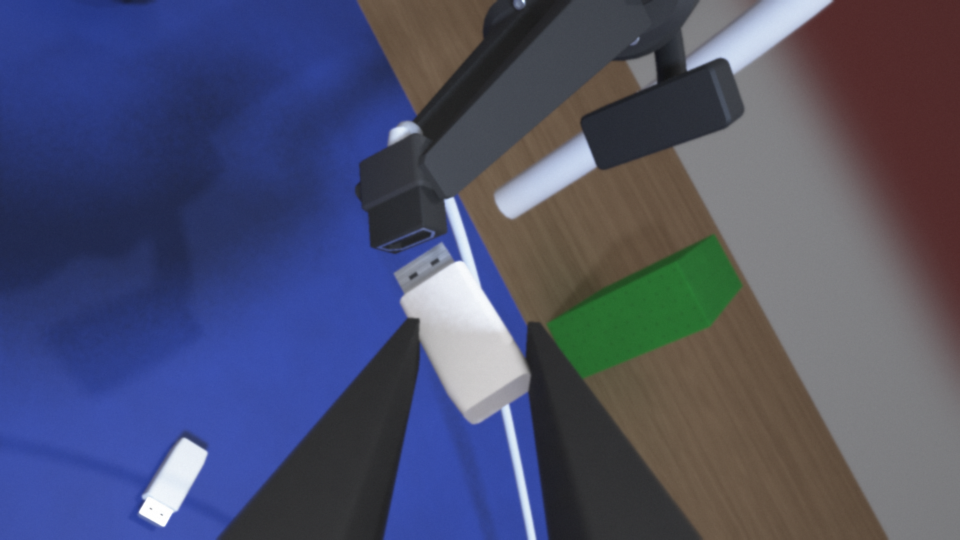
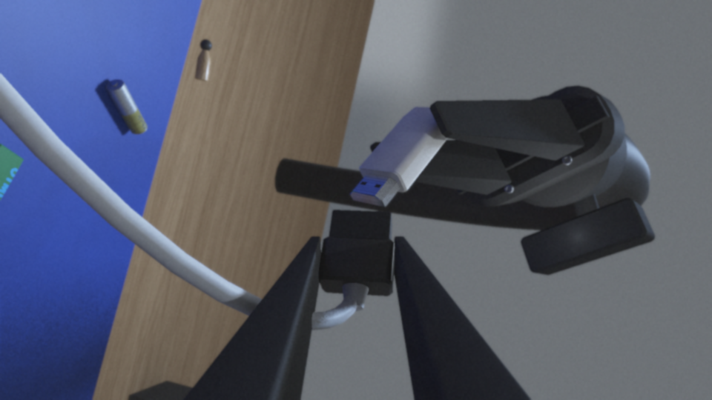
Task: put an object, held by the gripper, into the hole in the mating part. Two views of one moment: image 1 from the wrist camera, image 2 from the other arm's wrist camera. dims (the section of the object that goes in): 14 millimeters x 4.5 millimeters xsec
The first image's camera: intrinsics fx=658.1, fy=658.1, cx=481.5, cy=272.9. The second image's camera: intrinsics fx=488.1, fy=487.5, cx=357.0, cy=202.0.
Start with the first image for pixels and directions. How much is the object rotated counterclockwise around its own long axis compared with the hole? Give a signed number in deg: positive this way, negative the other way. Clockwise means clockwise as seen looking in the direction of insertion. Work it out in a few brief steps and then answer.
Across its tip, its midline runs from (397, 277) to (444, 246)
Matched to the hole, that would run from (403, 281) to (438, 241)
So it's rolled about 24° clockwise
Answer: -24
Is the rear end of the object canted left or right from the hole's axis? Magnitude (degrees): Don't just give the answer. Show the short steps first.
Tip at (420, 261)
30 mm back along its center line: (473, 353)
If it were straight, that would be at (431, 383)
The difference has a component of 43.0 px right
At about 4.42 px/mm, that's 43.0 / 4.42 = 9.7 mm
Its rear end leans asin(9.7 / 30) = 19° that way, so its tip points left
Answer: Right, 19°
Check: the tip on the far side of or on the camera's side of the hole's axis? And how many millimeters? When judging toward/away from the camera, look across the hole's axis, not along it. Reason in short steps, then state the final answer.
The first image: tip at (420, 261), hole at (408, 240)
The second image: tip at (365, 198), hole at (362, 217)
Let g be the gap along the axis, d the offset away from the first image's camera, and s the offset to the right in the first image
s ≈ 2.6 mm
In the first image it looks 5.4 mm out along the axis: 0.94 g + 0.35 d = 5.4
In the second image it looks 0.3 mm across the axis (right is positive): -0.76 d + 0.65 s = 0.3
Solving: g = 5.1 mm, d = 1.8 mm
Answer: Far side, 1.8 mm
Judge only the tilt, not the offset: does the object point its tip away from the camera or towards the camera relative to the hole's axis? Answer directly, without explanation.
Away
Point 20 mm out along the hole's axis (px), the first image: (415, 319)
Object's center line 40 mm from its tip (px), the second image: (429, 121)
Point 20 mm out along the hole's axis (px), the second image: (368, 166)
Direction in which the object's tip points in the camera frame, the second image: [-0.57, 0.69, -0.44]
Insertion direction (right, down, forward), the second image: [-0.09, 0.85, -0.52]
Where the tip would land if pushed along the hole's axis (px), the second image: (364, 212)
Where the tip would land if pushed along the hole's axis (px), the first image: (419, 242)
